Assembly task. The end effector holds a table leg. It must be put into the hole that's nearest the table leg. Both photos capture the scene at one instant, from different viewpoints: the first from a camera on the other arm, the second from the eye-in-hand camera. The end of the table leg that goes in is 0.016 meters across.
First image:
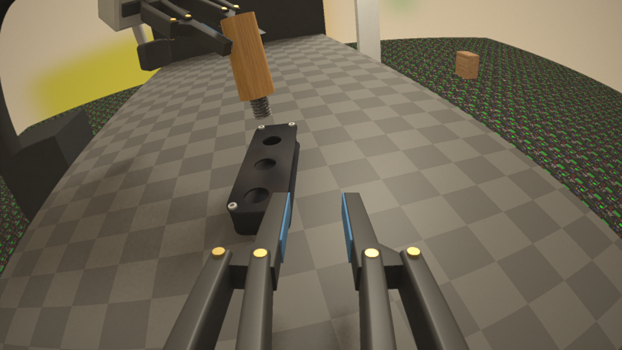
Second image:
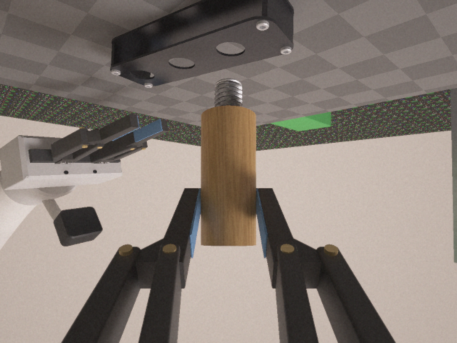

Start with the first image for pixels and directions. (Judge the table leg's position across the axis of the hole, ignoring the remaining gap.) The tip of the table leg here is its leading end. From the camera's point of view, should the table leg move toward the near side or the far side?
Toward the near side.

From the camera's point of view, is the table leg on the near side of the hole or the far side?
The far side.

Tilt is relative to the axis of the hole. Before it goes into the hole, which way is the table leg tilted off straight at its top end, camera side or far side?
Far side

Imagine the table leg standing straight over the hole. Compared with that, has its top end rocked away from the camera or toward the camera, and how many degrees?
Away from the camera, 7 degrees.
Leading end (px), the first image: (263, 116)
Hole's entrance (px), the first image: (271, 140)
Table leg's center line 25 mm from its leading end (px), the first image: (255, 89)
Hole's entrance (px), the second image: (230, 49)
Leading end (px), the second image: (228, 84)
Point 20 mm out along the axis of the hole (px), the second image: (229, 83)
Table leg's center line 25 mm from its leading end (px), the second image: (228, 126)
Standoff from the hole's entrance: 22.8 mm
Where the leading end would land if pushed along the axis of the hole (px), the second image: (229, 45)
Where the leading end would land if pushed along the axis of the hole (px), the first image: (267, 139)

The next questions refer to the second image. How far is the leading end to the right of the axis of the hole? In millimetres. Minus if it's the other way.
-0.6
